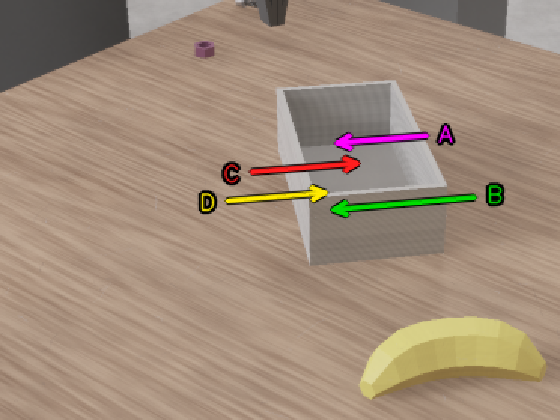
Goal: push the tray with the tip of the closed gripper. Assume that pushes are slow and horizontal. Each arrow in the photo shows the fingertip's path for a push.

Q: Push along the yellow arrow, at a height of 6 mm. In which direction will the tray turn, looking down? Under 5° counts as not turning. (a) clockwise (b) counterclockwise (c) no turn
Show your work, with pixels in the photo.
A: The push goes from [227, 200] to [324, 192].
In the photo, it goes mostly right.
The center of mass is at [355, 174]. Projected to the push's height, it's at [355, 190].
The push's line passes through the center of mass.
Pushing right, through the center of mass, slides it with almost no turn.
Answer: c
